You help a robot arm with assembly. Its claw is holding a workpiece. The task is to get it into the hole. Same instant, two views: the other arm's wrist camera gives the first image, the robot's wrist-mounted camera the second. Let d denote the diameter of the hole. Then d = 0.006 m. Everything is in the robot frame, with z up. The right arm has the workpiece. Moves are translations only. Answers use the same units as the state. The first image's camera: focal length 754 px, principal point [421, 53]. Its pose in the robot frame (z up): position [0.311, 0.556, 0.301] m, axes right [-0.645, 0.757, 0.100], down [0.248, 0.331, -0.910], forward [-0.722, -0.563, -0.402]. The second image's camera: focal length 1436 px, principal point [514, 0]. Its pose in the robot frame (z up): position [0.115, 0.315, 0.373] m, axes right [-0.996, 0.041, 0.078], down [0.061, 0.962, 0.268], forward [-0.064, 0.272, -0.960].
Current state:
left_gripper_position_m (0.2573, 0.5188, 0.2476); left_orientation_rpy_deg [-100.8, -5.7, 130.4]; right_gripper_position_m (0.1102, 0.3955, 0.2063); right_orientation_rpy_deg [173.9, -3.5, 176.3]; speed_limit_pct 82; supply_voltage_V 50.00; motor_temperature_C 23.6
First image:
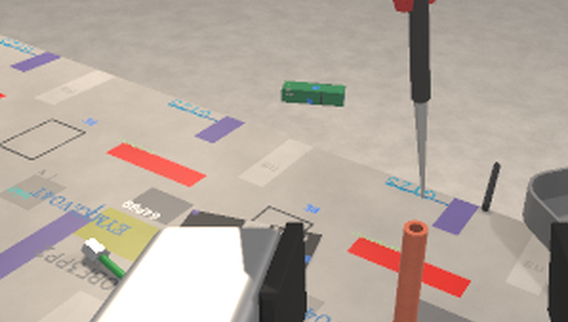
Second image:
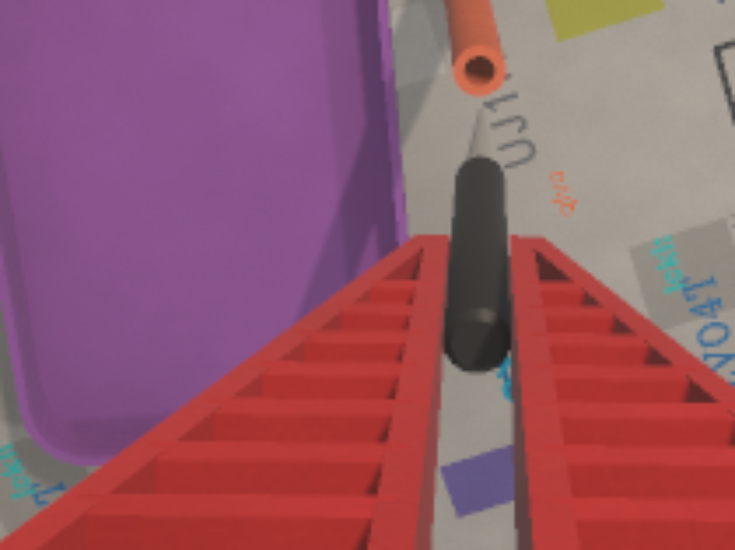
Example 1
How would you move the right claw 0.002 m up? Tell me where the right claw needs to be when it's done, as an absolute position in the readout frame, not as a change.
(0.1102, 0.3955, 0.2083)
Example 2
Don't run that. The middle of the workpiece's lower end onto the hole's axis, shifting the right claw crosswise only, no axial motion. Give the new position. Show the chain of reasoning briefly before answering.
Now at (0.1102, 0.3955, 0.2063)
Move by (-0.0007, -0.0022, 0.0000)
x: 0.1102 - 0.0007 = 0.1095
y: 0.3955 - 0.0022 = 0.3933
z: 0.2063 + 0.0000 = 0.2063
Final answer: (0.1095, 0.3933, 0.2063)
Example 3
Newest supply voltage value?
50.00 V
